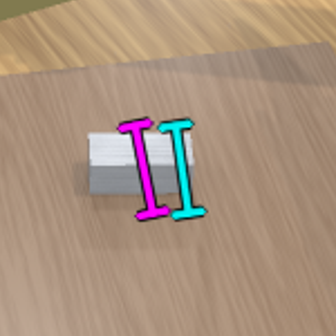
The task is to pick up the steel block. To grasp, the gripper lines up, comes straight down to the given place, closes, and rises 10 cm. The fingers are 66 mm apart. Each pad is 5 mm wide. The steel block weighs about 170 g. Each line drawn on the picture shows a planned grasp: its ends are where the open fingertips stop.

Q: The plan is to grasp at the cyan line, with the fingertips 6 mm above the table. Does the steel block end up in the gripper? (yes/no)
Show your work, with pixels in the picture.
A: Open fingertips: [175, 125] and [188, 213]
Way in: clear.
The fingers overlap it by 12 mm from their tips.
Width at the pads: 23 mm
Once gripped, the pads press on it head-on.
Weight: about 170 g
Center of mass: [140, 163], 21 mm horizontally from the middle of where it's gripped
The pads can hold that.
Answer: yes
